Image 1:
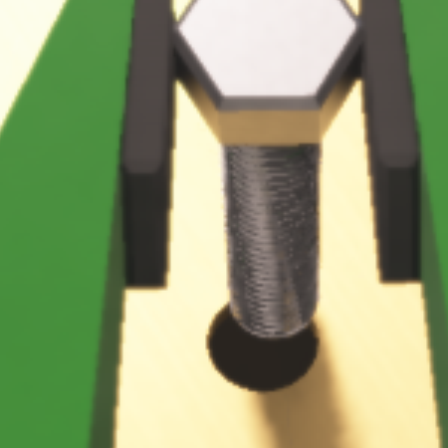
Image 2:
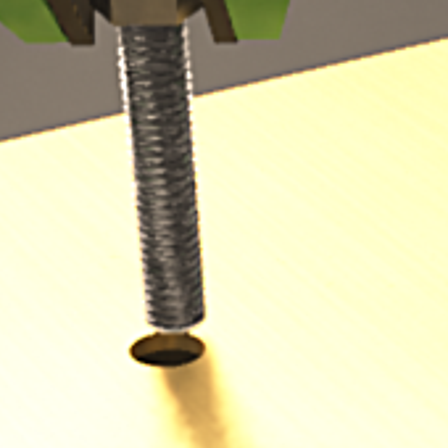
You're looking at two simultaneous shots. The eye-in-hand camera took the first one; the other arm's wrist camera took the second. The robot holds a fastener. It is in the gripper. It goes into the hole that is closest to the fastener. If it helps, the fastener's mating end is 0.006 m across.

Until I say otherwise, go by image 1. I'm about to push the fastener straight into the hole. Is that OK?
No. Swing the fastener's top 4° away from the camera, pivoting on its bottom. Move the fastener 0.8 mm left and 2.0 mm toward the camera. Then push it straight in.
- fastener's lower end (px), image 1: [274, 297]
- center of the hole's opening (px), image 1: [262, 341]
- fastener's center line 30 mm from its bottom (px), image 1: [269, 79]
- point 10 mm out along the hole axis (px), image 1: [260, 266]
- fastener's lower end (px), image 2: [175, 318]
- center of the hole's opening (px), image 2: [166, 349]
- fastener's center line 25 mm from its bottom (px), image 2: [155, 70]
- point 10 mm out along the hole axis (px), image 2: [159, 250]
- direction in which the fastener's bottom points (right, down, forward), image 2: [0.02, 0.80, 0.61]
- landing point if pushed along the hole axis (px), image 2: [177, 338]
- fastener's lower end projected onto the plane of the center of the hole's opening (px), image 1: [274, 312]
